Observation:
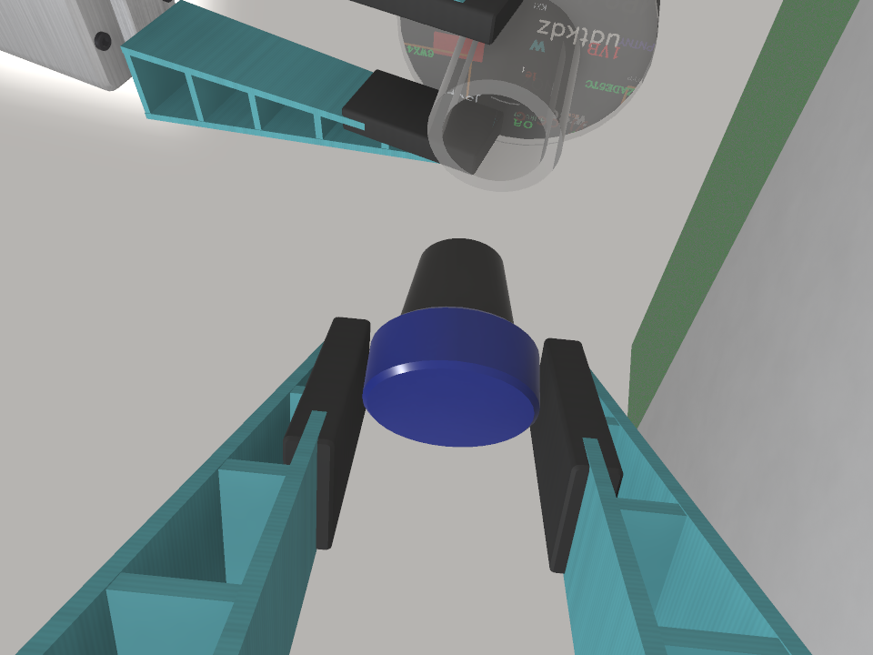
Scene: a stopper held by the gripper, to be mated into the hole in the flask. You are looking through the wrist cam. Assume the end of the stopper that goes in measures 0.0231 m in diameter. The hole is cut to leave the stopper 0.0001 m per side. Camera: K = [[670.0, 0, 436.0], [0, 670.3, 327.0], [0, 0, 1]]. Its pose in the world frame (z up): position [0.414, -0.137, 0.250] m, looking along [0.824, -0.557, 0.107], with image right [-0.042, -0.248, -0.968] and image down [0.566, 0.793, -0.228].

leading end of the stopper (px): [461, 266]
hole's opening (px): [493, 140]
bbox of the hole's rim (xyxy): [442, 94, 546, 180]
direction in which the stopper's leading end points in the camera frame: [0.08, -0.82, 0.56]
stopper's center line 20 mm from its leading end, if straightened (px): [439, 343]
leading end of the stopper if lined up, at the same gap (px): [467, 231]
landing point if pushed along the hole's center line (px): [486, 177]
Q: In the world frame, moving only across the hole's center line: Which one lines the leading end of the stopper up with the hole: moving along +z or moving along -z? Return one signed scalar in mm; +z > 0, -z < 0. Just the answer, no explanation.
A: 0
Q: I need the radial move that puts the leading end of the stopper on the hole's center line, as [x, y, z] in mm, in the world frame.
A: [-11.1, 0.0, -0.5]
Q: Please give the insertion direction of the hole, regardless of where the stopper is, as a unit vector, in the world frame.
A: [0.00, -1.00, 0.02]
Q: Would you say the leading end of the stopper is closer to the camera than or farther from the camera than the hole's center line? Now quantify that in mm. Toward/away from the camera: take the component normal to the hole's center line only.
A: 11 mm farther
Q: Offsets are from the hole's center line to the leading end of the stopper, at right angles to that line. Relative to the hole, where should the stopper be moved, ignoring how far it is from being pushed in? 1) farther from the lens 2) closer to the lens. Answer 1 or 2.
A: 2
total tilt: 9°
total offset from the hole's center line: 11 mm
